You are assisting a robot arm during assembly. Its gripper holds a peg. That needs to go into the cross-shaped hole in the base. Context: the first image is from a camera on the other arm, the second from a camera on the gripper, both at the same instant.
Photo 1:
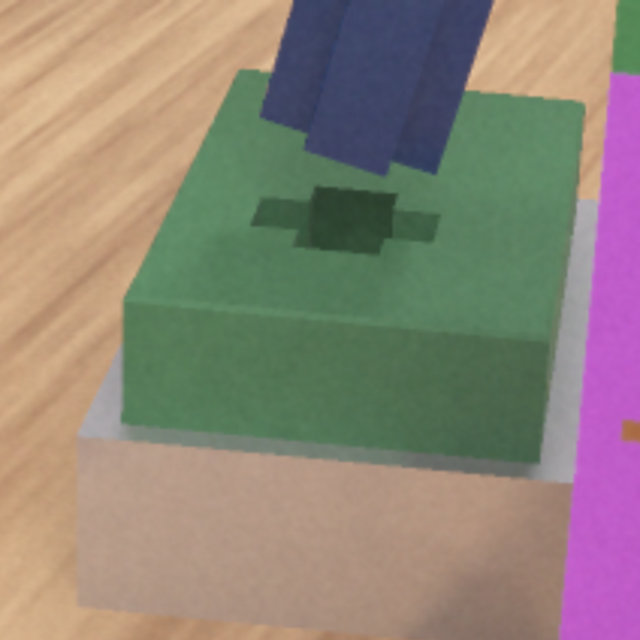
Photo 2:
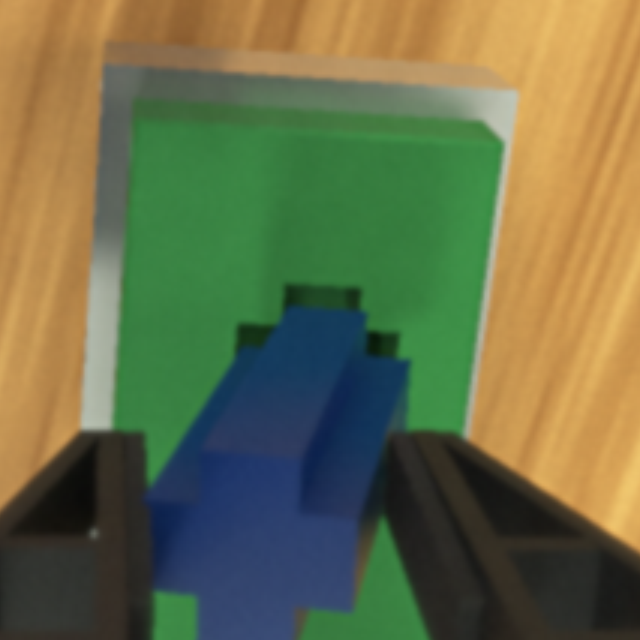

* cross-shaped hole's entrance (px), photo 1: (346, 219)
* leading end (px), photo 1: (350, 132)
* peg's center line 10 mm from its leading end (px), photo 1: (381, 33)
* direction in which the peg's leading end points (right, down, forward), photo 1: [-0.33, 0.80, 0.50]
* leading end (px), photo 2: (324, 390)
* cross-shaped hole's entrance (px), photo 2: (315, 364)
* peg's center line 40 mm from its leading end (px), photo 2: (255, 537)
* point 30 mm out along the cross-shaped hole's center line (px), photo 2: (350, 467)
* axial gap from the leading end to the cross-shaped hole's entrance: 9 mm
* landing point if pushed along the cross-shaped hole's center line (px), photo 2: (315, 364)
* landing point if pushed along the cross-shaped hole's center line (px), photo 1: (346, 219)

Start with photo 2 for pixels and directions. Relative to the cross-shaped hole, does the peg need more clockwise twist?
Yes.

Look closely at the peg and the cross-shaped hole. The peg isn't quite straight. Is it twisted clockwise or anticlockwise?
anticlockwise

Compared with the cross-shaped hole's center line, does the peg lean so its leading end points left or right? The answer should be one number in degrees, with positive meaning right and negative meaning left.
+13

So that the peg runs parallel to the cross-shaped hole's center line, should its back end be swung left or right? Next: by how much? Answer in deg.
right, 13°

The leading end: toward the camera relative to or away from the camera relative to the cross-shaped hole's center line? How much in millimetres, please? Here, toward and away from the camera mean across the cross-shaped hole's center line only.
0 mm

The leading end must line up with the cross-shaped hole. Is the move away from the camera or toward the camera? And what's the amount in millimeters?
0 mm

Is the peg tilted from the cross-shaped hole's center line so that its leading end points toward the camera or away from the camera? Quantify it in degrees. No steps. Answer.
away, 6°

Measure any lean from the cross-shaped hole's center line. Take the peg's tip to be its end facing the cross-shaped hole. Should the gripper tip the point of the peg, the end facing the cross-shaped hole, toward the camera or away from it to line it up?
Toward the camera

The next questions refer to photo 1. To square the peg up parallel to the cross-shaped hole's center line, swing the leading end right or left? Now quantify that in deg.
right, 14°

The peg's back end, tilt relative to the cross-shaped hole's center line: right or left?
right
